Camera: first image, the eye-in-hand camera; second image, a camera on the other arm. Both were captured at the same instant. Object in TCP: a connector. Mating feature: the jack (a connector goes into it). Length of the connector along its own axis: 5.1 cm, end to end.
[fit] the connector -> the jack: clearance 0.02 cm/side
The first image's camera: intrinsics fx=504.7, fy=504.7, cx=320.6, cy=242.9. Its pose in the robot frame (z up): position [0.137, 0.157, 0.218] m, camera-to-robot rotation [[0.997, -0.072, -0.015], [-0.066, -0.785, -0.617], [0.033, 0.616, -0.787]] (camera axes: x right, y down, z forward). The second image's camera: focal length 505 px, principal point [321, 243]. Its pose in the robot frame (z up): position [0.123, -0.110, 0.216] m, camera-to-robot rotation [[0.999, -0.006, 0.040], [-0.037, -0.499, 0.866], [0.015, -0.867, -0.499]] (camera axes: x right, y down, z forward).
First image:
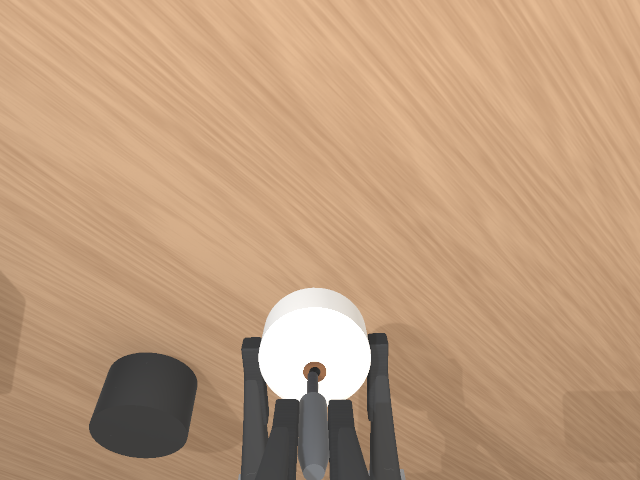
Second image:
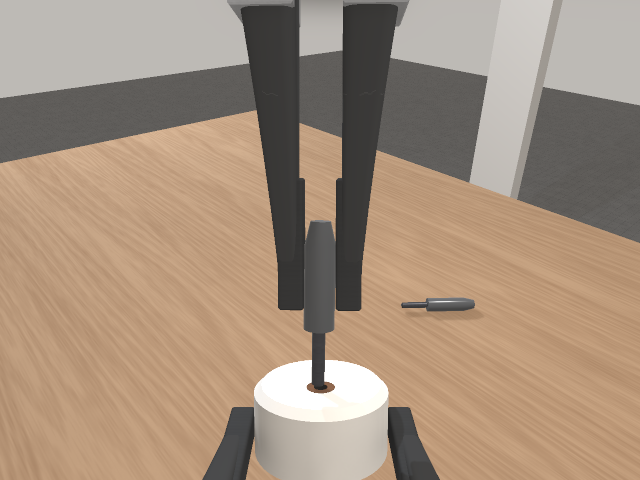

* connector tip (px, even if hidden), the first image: [312, 375]
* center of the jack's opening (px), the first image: [314, 371]
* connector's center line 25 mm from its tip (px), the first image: [313, 416]
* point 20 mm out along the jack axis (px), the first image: [314, 403]
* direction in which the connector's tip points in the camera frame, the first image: [-0.02, -0.28, 0.96]
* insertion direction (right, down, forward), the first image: [-0.01, -0.28, 0.96]
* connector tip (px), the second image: [317, 384]
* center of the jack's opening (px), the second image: [320, 387]
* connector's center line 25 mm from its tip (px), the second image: [319, 305]
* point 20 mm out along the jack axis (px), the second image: [320, 324]
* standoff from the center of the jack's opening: 1.1 mm
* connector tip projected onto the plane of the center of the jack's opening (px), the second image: [317, 388]
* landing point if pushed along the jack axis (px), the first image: [312, 374]
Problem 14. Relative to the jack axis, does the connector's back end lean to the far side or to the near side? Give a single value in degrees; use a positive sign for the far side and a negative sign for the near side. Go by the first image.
0
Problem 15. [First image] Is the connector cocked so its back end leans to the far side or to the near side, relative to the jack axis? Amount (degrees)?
0 deg
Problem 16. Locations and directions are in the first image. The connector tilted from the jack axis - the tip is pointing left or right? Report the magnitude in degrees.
1 deg left
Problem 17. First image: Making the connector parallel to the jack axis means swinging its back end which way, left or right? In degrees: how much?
1 deg left
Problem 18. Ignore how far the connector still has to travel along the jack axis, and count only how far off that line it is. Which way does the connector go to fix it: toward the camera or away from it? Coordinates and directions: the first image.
Toward the camera, 0.9 mm.
